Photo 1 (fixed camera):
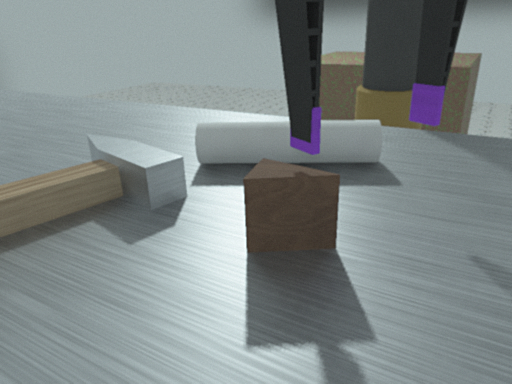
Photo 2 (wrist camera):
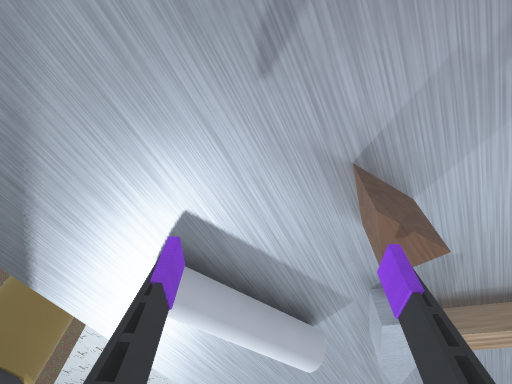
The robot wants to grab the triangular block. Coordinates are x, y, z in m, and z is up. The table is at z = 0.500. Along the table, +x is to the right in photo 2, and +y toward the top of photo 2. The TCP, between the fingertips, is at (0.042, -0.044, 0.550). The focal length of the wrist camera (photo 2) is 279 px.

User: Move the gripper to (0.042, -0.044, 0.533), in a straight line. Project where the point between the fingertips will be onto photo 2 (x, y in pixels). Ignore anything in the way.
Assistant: (280, 228)

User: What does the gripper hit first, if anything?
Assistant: The triangular block

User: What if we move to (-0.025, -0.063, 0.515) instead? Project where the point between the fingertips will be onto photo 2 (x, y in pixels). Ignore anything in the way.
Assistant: (161, 227)

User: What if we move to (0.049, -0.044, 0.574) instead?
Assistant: (306, 306)

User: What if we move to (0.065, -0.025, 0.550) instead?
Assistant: (344, 223)

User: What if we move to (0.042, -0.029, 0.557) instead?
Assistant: (284, 241)

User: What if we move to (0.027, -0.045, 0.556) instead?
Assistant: (246, 265)

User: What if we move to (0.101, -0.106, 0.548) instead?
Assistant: (381, 331)

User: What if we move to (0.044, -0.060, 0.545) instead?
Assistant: (284, 270)

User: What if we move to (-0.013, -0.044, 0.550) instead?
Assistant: (156, 250)
